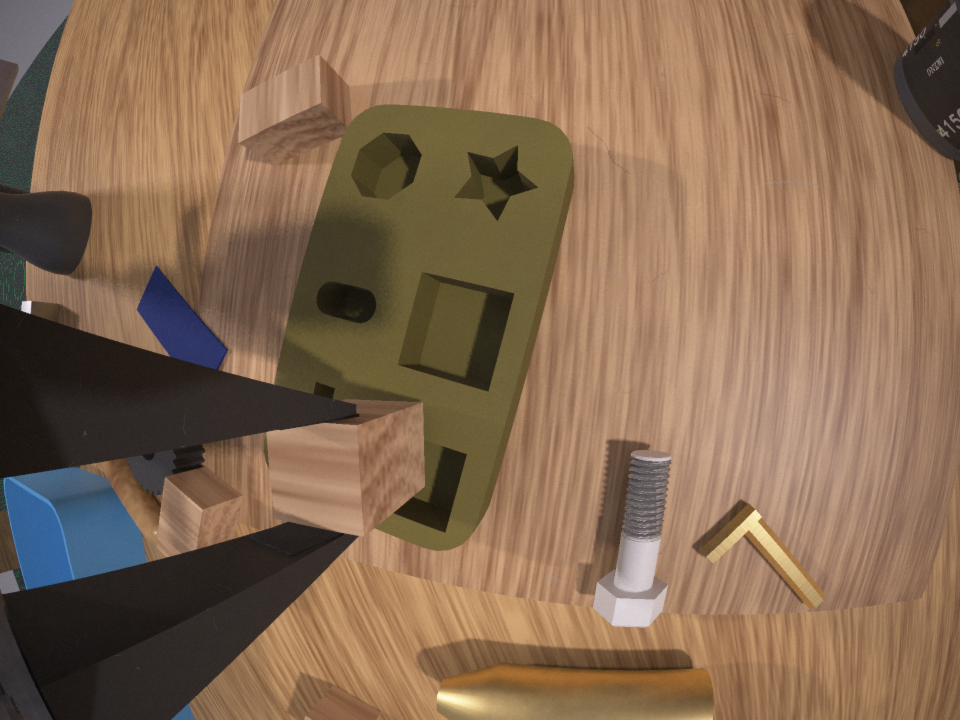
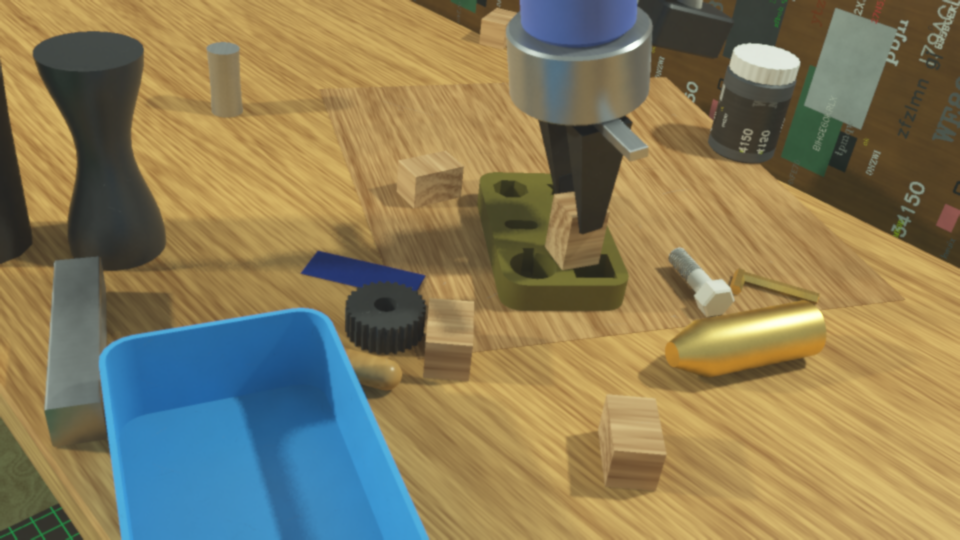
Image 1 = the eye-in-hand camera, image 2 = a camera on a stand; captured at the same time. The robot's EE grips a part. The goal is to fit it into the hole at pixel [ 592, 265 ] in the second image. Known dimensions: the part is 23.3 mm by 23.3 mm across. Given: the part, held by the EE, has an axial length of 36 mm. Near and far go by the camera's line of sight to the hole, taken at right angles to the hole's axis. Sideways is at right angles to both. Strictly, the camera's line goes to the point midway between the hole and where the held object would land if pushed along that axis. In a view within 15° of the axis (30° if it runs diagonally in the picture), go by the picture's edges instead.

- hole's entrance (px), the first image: (415, 480)
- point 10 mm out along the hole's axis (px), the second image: (595, 251)
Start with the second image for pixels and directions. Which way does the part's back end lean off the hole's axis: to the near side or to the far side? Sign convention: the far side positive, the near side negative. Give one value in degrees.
-2
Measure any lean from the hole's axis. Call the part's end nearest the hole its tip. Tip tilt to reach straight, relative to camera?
2° toward the camera.
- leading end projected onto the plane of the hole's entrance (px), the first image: (387, 441)
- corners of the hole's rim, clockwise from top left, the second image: (567, 253), (607, 254), (617, 278), (576, 278)
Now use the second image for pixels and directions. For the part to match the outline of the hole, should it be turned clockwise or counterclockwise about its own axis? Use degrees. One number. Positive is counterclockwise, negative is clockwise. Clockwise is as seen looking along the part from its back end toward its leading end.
-15
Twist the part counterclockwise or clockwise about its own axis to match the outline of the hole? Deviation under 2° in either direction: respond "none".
clockwise
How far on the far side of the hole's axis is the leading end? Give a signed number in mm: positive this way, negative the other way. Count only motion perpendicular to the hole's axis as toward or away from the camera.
4.4
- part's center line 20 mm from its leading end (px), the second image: (577, 226)
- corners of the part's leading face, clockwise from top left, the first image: (347, 399), (423, 402), (425, 486), (350, 477)
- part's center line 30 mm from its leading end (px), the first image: (327, 469)
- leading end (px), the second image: (571, 255)
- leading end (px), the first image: (384, 442)
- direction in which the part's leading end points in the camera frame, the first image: [0.25, -0.03, 0.97]
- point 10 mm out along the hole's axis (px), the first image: (401, 489)
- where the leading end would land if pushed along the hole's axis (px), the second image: (570, 257)
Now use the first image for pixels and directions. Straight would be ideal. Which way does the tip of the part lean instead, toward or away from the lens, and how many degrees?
Toward the lens, 2°
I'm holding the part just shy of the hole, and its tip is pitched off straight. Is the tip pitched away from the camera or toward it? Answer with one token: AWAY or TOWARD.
TOWARD
